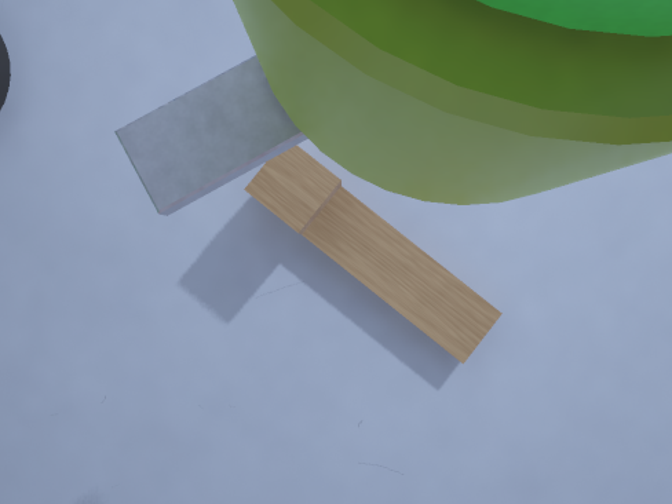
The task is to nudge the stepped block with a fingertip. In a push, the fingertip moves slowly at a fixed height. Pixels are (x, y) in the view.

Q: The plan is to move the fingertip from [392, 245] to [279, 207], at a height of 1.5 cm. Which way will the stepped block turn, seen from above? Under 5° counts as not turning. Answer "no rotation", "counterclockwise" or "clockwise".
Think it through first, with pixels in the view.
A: In the view, it goes mostly left.
The center of mass is at [349, 232].
The push's line passes through the center of mass.
Pushing left, through the center of mass, slides it with almost no turn.
Answer: no rotation
